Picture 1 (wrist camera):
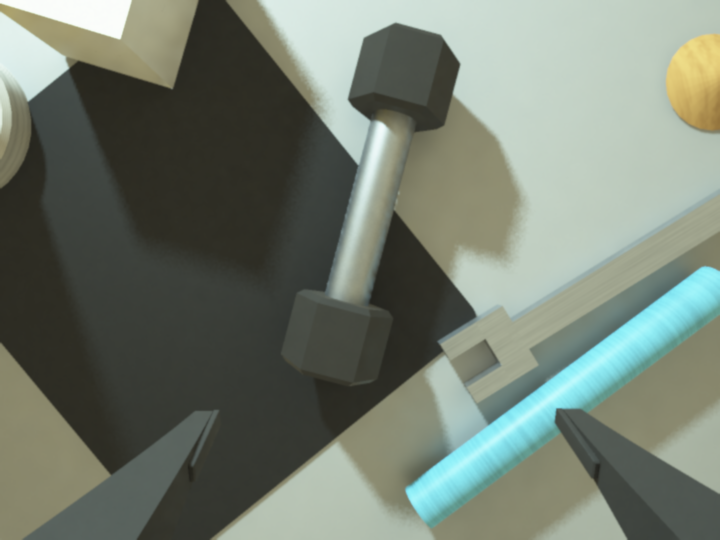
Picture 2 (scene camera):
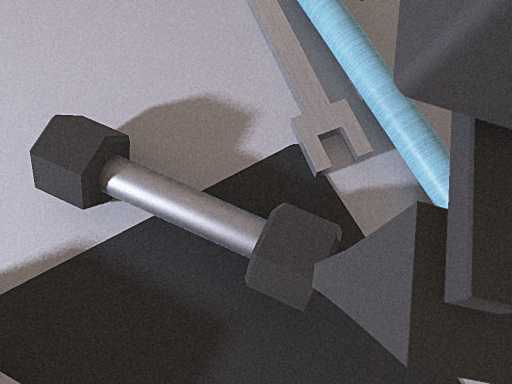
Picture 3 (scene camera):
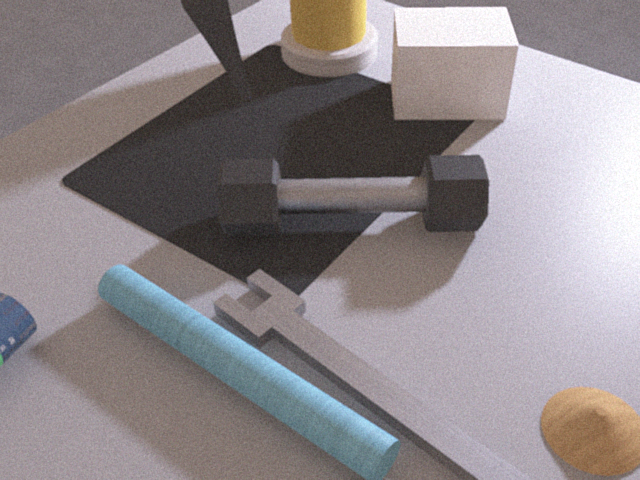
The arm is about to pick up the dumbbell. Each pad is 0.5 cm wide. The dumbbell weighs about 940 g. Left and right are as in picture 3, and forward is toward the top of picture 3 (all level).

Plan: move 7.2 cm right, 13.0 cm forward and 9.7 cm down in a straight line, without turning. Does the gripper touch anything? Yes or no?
No
